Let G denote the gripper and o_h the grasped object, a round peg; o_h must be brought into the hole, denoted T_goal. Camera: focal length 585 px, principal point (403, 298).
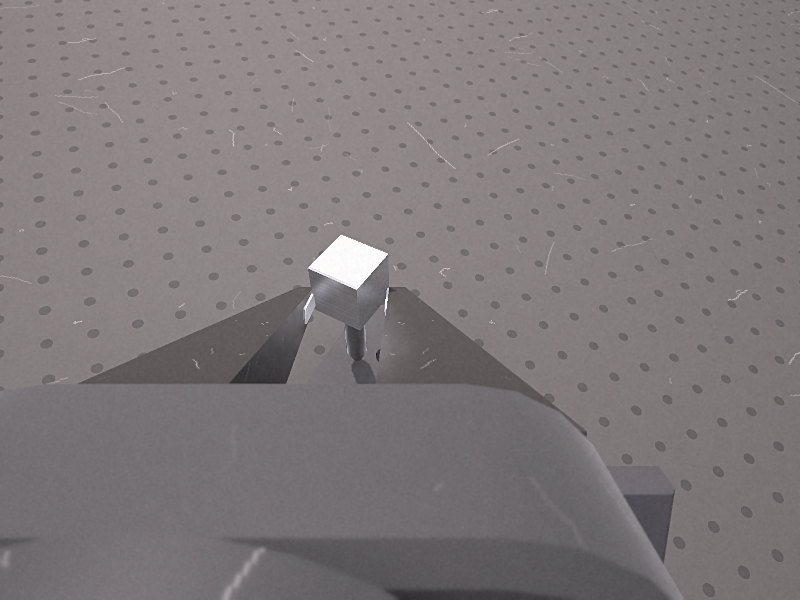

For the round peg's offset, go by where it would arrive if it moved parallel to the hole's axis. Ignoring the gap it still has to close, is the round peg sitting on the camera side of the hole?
Yes
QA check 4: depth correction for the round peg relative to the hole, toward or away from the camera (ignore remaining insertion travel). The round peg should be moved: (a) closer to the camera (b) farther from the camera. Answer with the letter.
b
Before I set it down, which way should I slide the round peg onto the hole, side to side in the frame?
Right
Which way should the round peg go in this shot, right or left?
It should go right.
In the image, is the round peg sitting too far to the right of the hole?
No
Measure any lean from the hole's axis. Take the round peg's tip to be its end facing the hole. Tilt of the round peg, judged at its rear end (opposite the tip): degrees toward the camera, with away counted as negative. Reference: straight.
-4.2°
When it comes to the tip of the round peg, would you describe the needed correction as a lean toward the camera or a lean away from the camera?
Away
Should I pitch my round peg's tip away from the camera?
Yes.
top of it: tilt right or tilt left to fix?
right
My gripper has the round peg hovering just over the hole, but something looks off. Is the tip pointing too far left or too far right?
Too far right.
